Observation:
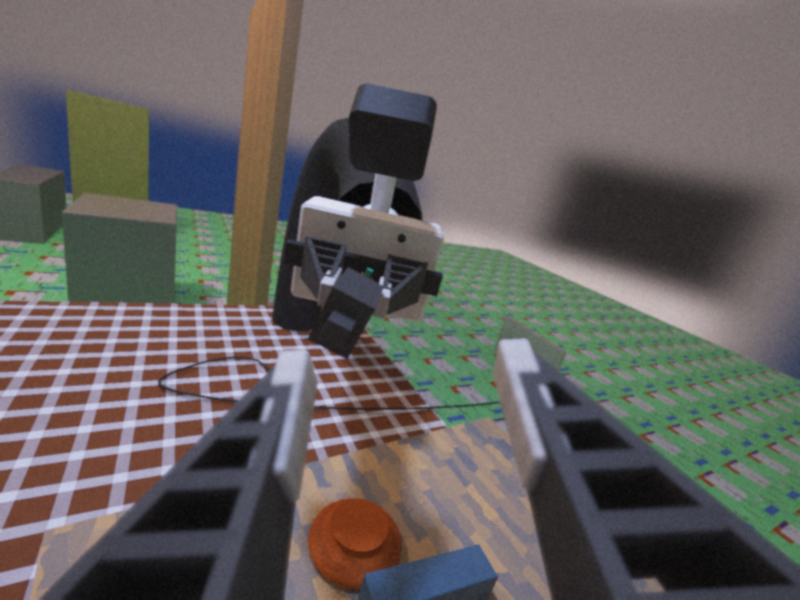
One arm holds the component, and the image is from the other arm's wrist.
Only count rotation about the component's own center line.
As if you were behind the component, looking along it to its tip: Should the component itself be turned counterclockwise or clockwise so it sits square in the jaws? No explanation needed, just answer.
clockwise

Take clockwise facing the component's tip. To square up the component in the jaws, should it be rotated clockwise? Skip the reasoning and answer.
no

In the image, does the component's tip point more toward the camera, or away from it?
toward
